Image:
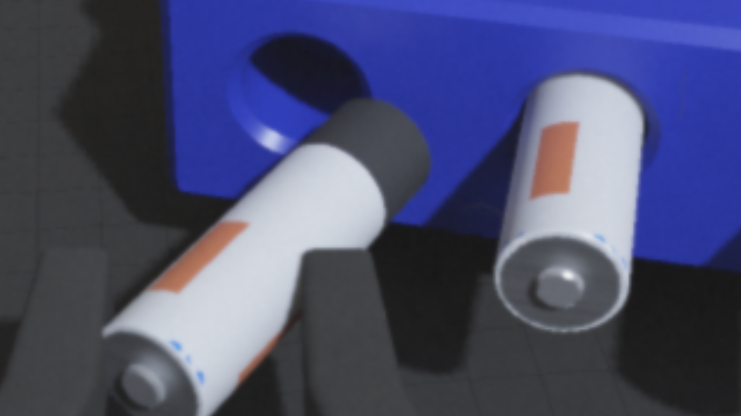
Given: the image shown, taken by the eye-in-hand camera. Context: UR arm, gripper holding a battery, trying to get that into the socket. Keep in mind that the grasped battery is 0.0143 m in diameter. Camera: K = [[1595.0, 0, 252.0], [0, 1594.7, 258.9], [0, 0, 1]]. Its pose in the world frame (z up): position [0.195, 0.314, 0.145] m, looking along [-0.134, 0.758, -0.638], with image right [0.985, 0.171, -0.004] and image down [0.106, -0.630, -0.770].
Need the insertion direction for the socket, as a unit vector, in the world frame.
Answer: [0.06, 1.00, 0.00]

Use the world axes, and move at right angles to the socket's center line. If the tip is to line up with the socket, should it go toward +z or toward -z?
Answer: +z

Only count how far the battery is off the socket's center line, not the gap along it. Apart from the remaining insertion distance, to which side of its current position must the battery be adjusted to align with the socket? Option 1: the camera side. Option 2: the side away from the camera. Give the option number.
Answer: 1

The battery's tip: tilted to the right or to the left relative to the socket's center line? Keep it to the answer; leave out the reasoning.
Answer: right

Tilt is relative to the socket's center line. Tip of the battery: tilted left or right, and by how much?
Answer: Right by 19°

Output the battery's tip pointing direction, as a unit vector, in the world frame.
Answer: [0.39, 0.92, -0.01]

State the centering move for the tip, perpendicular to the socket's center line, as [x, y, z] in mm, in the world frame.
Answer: [-11.0, 0.7, 4.4]
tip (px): [381, 147]
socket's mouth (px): [298, 96]
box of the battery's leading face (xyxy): [332, 96, 432, 196]
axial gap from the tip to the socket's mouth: 0.002 m
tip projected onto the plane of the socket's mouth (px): [384, 136]
